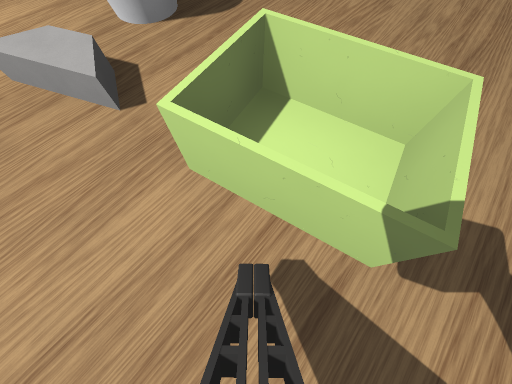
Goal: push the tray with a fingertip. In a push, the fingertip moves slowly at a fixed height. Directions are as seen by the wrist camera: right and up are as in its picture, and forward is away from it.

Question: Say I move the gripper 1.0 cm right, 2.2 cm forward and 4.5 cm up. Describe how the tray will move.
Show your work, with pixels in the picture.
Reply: The push goes from (253, 274) to (275, 166).
In the picture, it goes mostly up.
The center of mass is at (310, 137).
The push's line passes left of the center of mass.
Pushing up, left of the center of mass, turns it clockwise.
Answer: It slides, and turns clockwise by about 5° (seen from above).

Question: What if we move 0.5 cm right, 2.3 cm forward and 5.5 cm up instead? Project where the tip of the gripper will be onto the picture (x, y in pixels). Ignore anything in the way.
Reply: (263, 147)

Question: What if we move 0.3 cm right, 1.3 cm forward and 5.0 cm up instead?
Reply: (260, 153)

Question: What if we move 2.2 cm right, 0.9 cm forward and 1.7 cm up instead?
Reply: (305, 227)
